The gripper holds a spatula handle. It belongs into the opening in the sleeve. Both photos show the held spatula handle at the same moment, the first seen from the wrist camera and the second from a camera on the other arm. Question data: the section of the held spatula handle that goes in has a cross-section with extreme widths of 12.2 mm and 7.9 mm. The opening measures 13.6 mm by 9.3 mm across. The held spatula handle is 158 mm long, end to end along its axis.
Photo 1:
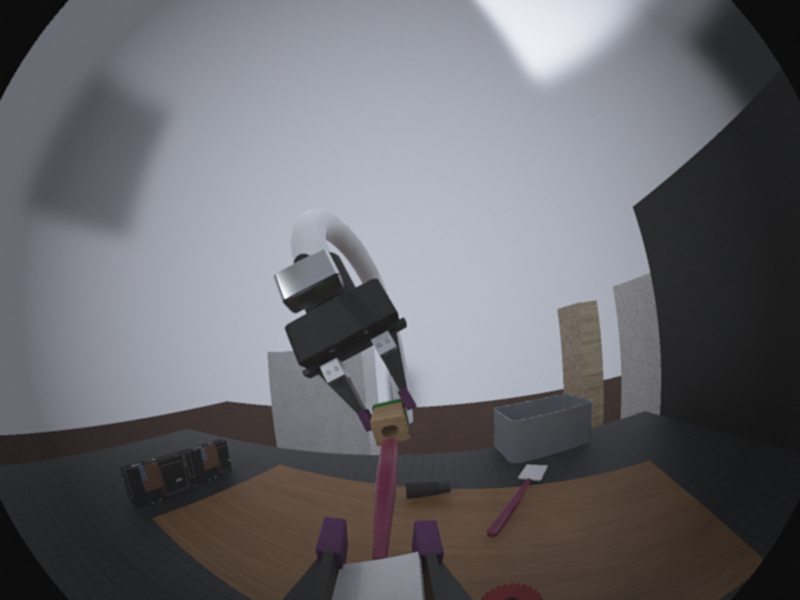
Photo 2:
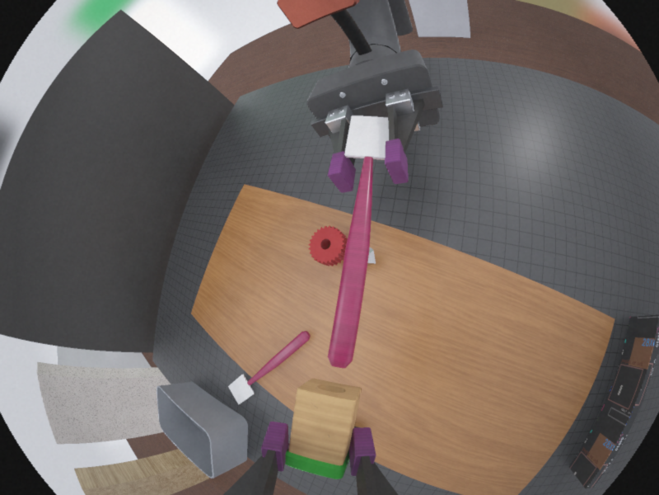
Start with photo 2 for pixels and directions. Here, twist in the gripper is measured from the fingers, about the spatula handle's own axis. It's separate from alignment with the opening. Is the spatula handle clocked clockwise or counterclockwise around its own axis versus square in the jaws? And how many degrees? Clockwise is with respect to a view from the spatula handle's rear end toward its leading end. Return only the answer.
Counterclockwise, 21 degrees

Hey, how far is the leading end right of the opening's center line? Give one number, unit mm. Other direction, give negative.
1.7

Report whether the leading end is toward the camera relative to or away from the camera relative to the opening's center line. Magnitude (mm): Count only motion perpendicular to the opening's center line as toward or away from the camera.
Away, 3.5 mm

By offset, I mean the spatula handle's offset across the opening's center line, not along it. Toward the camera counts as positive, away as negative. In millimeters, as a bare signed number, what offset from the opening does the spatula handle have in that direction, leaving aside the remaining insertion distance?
-3.5

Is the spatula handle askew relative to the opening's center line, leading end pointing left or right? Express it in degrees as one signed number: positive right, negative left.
-1

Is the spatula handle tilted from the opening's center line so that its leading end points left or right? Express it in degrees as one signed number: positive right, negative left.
-1
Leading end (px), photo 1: (389, 441)
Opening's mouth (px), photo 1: (389, 431)
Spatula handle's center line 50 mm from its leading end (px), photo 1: (386, 474)
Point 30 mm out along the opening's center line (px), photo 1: (389, 447)
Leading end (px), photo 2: (338, 366)
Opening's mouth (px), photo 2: (331, 388)
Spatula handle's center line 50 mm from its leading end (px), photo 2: (355, 266)
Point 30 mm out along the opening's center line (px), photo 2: (340, 328)
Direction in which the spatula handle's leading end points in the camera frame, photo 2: [-0.17, 0.95, -0.28]
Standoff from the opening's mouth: 10.8 mm
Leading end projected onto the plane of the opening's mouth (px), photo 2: (335, 386)
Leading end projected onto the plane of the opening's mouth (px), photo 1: (389, 435)

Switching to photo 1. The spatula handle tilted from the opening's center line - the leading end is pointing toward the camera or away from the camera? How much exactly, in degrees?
Toward, 1 degree
